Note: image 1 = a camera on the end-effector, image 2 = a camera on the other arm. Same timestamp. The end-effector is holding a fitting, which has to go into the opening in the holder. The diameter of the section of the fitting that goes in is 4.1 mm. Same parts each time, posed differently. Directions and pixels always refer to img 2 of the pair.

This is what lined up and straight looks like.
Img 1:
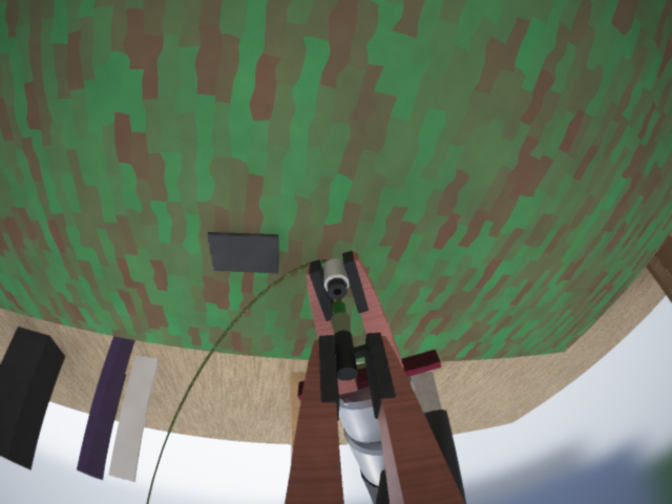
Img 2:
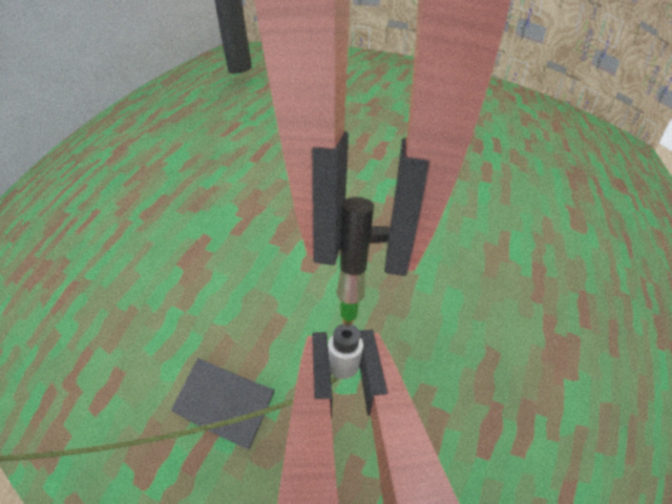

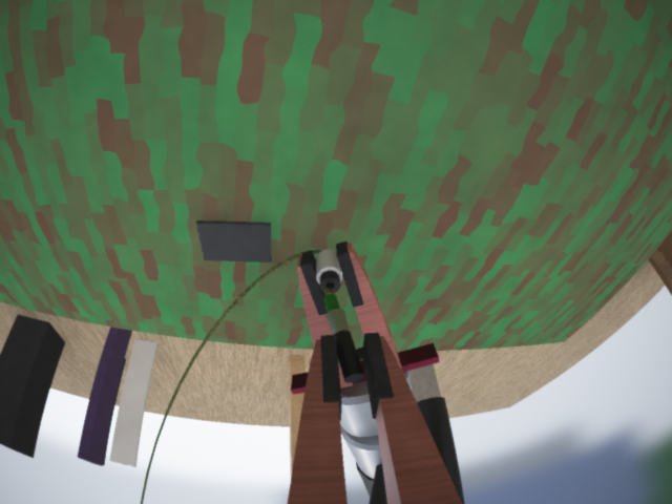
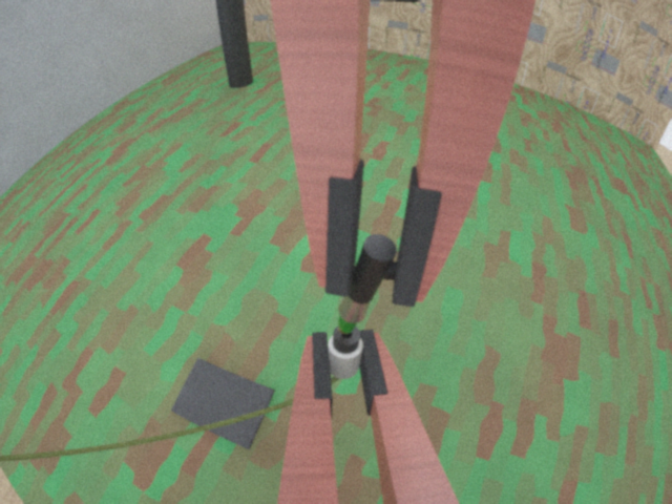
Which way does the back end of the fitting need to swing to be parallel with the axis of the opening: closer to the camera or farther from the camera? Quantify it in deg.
farther, 12°

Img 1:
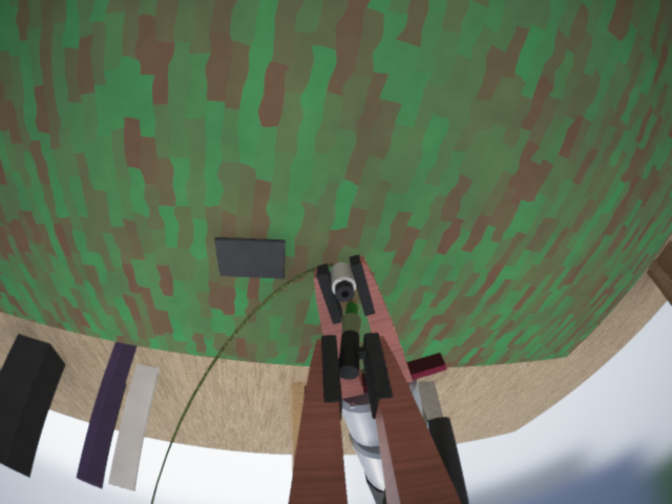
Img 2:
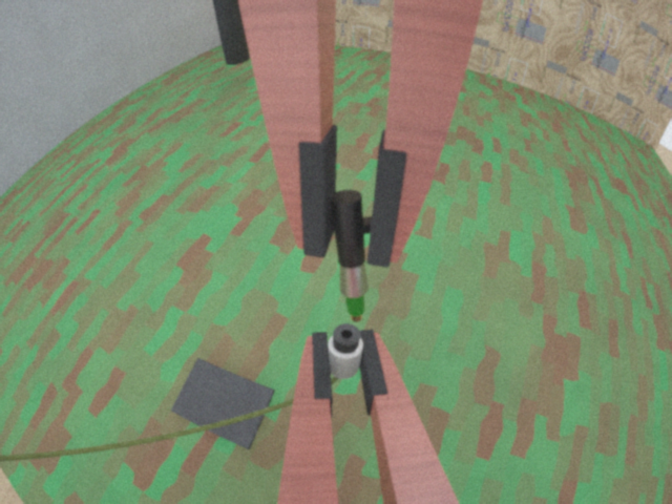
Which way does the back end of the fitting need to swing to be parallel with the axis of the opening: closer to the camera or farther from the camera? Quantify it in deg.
closer, 1°

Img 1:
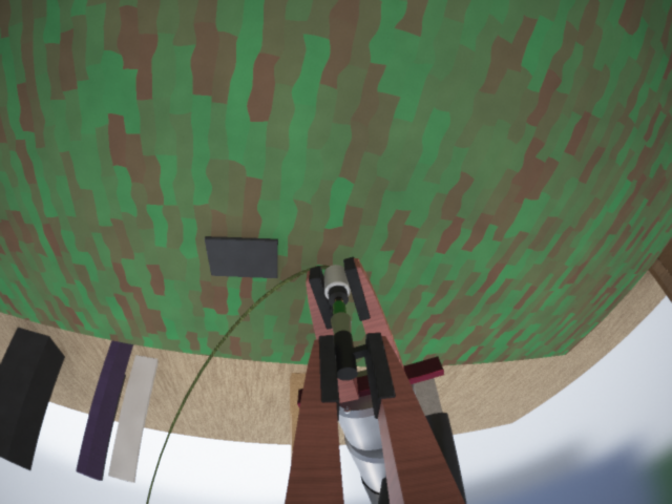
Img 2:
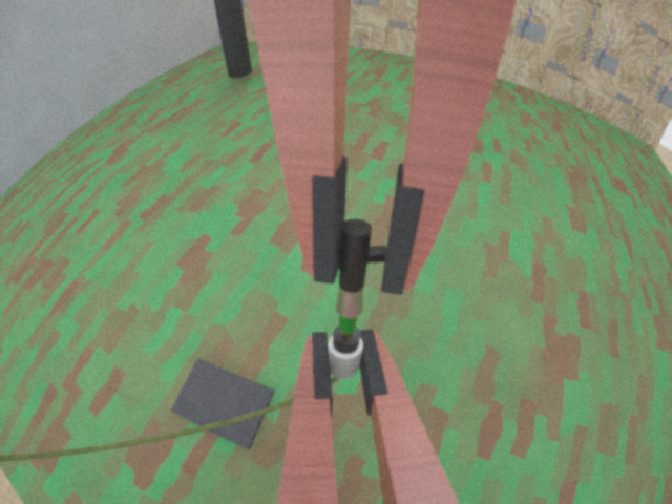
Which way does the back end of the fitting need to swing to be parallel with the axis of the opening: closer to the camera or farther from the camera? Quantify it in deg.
0°
